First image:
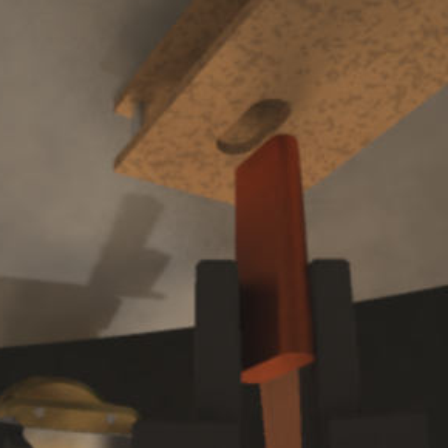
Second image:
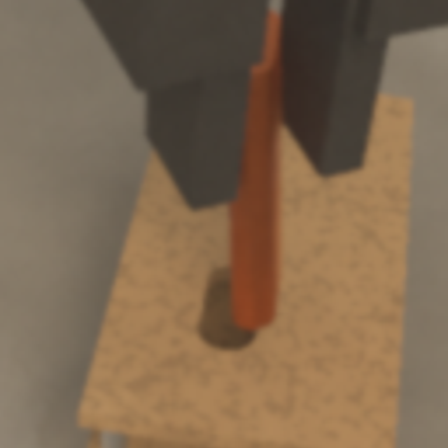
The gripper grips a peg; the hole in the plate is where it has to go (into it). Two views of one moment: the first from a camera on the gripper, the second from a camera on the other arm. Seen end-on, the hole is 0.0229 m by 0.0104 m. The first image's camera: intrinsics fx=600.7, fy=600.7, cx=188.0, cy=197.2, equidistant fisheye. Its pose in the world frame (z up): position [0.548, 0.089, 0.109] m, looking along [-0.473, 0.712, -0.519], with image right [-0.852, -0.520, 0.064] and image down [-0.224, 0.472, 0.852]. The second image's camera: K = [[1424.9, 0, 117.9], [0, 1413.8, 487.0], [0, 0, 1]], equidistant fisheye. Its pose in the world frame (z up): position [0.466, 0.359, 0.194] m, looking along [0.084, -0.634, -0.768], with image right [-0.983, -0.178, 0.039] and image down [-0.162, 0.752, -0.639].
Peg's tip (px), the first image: x=265, y=158
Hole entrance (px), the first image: x=252, y=128
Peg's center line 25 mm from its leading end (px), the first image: x=269, y=251
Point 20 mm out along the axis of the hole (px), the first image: x=264, y=201
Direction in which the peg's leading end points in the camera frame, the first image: [0.04, -0.82, 0.57]
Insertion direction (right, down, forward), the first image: [-0.06, -0.85, 0.52]
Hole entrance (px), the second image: x=231, y=306
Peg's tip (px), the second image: x=257, y=290
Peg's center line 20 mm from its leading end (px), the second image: x=255, y=199
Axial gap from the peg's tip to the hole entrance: 6.3 mm
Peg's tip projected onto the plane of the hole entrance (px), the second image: x=253, y=316
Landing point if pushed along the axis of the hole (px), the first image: x=262, y=137
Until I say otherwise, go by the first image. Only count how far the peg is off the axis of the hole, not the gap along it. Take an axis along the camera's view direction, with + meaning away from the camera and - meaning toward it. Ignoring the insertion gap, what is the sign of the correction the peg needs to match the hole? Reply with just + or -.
-
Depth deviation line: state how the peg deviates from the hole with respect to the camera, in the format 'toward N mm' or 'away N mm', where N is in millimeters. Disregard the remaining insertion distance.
away 4.1 mm
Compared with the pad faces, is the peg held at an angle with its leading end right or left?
Right
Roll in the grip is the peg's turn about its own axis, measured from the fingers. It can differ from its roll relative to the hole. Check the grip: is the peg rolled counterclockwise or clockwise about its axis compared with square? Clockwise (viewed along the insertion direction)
Clockwise
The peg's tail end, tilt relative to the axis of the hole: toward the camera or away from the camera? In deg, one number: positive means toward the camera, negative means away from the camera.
5
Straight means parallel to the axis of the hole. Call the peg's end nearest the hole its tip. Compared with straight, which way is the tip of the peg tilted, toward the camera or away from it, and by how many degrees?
Away from the camera, 5°
